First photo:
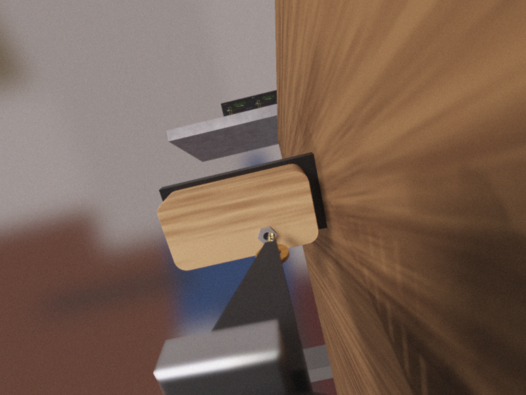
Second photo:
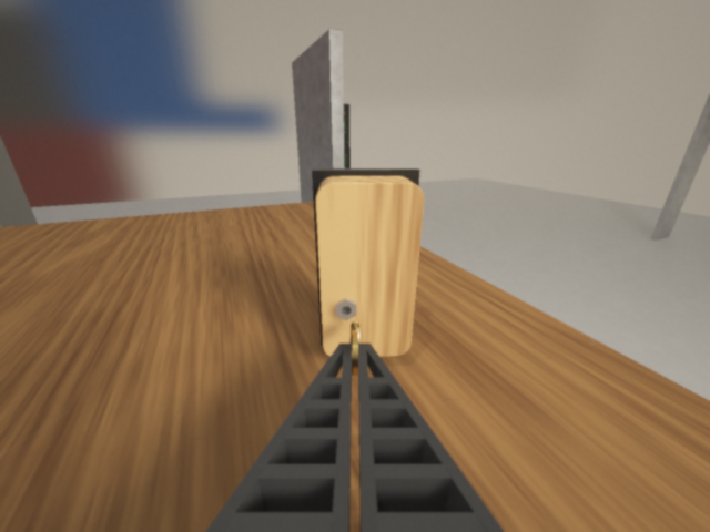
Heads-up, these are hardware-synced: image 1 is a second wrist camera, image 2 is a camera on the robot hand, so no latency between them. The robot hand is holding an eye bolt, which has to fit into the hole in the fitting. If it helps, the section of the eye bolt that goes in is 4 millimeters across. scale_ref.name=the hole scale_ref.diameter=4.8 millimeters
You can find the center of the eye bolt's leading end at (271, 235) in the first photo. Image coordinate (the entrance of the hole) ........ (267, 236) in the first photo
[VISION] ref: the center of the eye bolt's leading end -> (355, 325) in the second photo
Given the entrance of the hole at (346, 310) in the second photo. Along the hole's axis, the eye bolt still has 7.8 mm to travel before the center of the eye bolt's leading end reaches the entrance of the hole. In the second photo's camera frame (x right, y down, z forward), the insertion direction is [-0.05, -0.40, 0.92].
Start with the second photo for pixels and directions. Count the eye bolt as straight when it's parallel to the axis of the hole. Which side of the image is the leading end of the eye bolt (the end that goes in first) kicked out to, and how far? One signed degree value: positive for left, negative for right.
-3°

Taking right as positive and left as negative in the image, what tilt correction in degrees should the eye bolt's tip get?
-3°

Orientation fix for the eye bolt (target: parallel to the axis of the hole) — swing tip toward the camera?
Yes

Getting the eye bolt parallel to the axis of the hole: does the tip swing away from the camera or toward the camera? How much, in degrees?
2° toward

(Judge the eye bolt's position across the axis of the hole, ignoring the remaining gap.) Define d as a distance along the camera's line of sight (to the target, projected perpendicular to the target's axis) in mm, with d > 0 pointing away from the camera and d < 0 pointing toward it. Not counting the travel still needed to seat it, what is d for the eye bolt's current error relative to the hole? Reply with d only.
3

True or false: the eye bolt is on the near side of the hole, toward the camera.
False

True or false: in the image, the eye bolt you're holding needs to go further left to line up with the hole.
True

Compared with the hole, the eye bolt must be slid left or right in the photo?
Left
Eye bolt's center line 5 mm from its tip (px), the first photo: (271, 239)
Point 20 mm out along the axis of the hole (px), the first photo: (268, 253)
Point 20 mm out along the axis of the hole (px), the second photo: (347, 336)
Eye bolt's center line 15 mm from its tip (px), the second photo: (355, 345)
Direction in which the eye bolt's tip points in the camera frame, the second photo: [0.00, -0.36, 0.93]
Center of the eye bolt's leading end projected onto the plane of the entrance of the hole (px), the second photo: (354, 315)
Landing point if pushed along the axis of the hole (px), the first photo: (270, 229)

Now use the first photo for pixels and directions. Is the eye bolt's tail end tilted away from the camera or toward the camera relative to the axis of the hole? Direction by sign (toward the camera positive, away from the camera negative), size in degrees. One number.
-3
